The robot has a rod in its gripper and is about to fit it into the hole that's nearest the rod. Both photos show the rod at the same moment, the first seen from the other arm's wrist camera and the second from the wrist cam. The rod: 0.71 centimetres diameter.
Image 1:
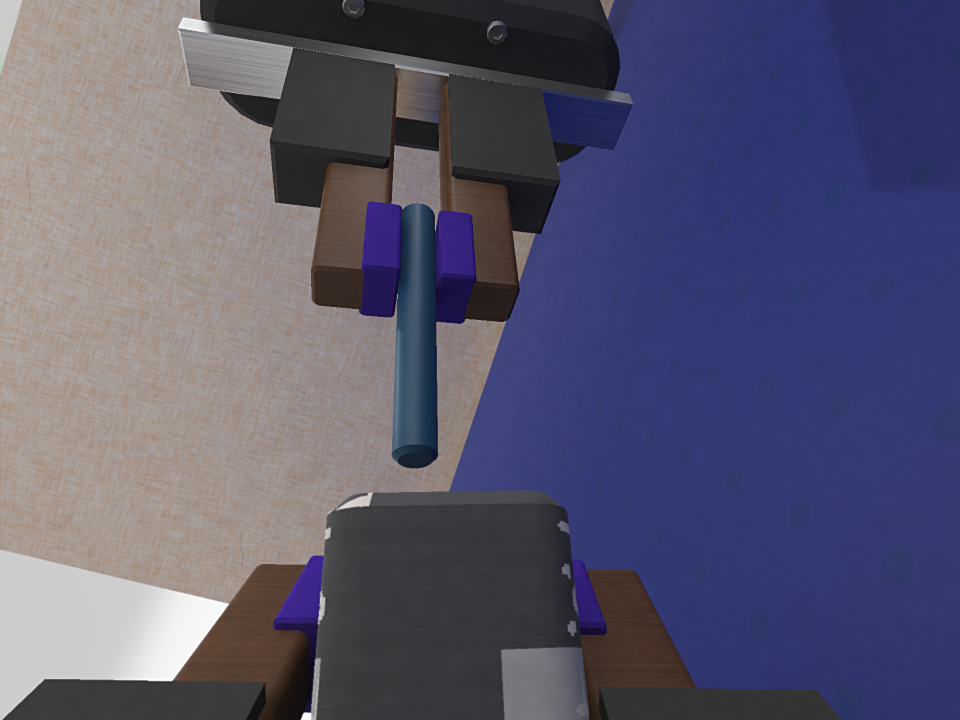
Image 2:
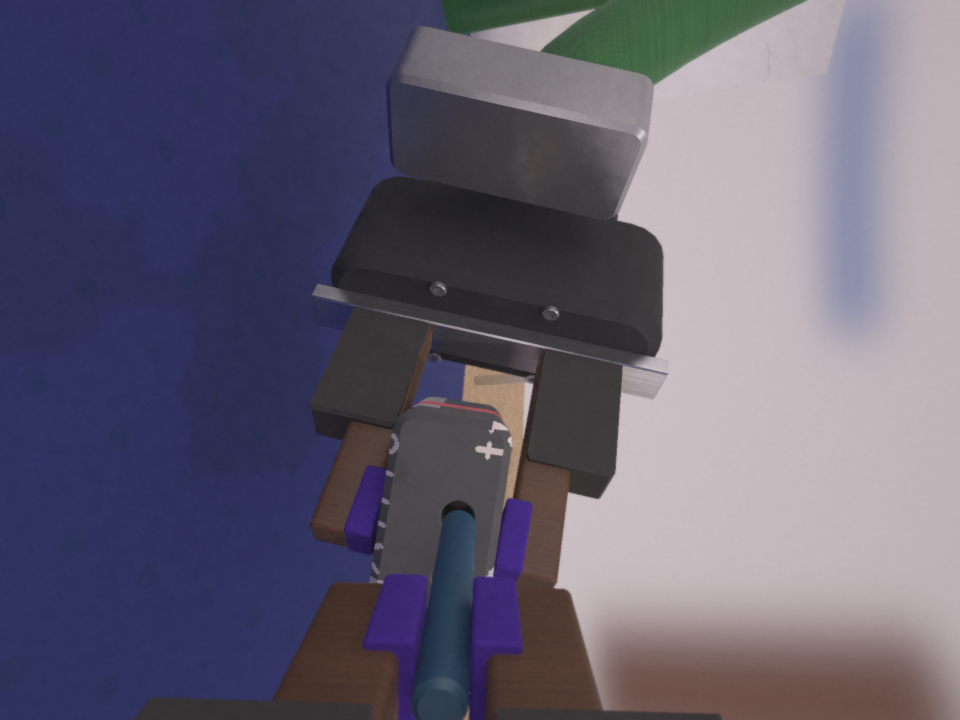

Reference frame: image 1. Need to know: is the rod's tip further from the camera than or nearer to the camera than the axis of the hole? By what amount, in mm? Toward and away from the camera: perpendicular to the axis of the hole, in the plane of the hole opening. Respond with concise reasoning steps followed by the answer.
Image 1: leading end at (414, 460), hole at (417, 532)
Image 2: leading end at (458, 524), hole at (457, 518)
Let g be the gap along the axis, d the offset away from image 1's camera, and s the offset to the right in image 1
s ≈ -0.5 mm
In image 1 it looks 10.5 mm out along the axis: 0.98 g - 0.21 d = 10.5
In image 2 it looks 1.3 mm out along the axis: 0.24 g + 0.97 d - 0.03 s = 1.3
Solving: g = 10.4 mm, d = -1.3 mm
Answer: Nearer, 1.3 mm
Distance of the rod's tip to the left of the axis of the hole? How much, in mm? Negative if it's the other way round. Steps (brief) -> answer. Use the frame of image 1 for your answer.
Leading end at (414, 460), hole at (417, 532)
Gap along the axis ≈ 10.4 mm
Pushed straight in, it lands at (414, 530)
Its miss has a component of 3.2 px to the left
Scale that way ≈ 6.96 px/mm
Offset = 3.2 / 6.96 = 0.5 mm
Answer: 0.5
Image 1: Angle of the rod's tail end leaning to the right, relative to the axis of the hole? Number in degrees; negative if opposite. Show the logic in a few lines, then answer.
Leading end at (414, 460)
50 mm back along its center line: (417, 234)
If it were straight, that would be at (417, 209)
The difference has a component of 0.3 px to the left
At about 5.14 px/mm, that's 0.3 / 5.14 = 0.1 mm
Its tail end leans asin(0.1 / 50) = 0° that way
Answer: 0
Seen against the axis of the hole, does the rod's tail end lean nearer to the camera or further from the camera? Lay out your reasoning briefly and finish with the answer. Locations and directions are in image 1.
Leading end at (414, 460)
50 mm back along its center line: (417, 234)
If it were straight, that would be at (417, 209)
The difference has a component of 23.8 px further from the camera
At about 3.44 px/mm, that's 23.8 / 3.44 = 6.9 mm
Its tail end leans asin(6.9 / 50) = 8° that way, so its leading end points nearer to the camera
Answer: Further
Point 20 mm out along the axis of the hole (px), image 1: (418, 406)
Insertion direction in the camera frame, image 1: [0.04, 0.88, -0.47]
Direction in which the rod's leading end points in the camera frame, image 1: [0.05, 0.81, -0.59]
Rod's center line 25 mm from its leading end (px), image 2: (452, 582)
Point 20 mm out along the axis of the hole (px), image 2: (454, 543)
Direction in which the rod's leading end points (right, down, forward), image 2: [0.01, -0.13, 0.99]
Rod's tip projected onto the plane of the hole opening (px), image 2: (459, 512)
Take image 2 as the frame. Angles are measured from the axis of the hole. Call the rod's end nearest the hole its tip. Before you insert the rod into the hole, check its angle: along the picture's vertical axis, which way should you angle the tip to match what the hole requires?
Down
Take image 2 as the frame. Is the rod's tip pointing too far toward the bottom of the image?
No
